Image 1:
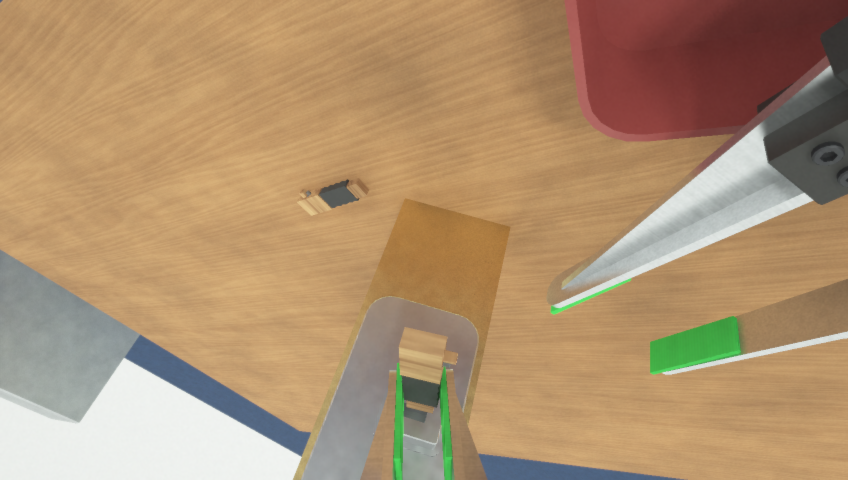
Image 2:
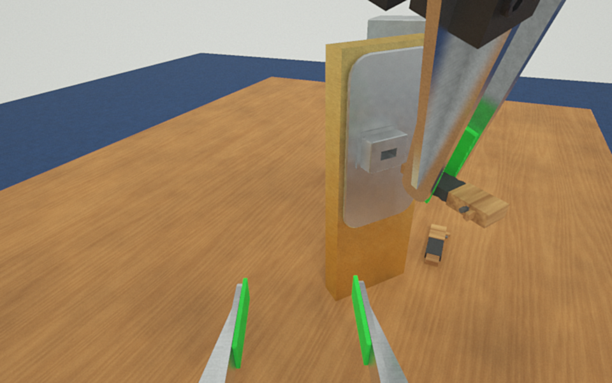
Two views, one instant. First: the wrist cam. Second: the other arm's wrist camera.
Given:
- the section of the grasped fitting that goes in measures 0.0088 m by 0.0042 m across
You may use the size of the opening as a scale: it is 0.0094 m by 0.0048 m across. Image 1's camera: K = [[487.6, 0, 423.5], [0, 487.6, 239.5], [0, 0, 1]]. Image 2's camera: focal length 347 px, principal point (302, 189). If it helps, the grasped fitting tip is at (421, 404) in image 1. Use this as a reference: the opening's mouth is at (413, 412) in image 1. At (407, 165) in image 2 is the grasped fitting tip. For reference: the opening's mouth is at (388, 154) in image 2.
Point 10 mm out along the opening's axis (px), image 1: (416, 403)
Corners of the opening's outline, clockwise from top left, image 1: (403, 402), (428, 410), (424, 423), (399, 415)
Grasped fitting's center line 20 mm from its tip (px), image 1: (421, 379)
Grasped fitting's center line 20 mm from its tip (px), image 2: (443, 185)
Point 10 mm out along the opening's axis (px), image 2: (402, 162)
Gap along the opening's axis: 15.7 mm
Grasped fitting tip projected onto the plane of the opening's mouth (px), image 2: (386, 152)
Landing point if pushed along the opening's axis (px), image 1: (417, 418)

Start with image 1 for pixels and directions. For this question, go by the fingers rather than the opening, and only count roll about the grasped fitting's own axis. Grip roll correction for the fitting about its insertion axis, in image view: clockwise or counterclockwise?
counterclockwise

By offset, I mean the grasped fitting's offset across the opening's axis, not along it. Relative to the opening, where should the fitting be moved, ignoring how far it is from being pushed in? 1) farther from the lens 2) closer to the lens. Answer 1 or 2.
1

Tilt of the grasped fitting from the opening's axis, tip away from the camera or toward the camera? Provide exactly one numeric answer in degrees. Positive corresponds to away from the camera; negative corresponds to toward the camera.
-2

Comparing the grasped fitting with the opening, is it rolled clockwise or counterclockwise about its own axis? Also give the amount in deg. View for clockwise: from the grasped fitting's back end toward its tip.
2 deg counterclockwise

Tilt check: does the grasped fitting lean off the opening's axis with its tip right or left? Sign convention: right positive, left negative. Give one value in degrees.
5

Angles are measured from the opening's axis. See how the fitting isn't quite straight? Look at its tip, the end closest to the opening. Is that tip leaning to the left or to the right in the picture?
Right

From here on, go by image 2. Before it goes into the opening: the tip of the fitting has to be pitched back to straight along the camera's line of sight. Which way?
Away from the lens

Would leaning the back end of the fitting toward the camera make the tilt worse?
No
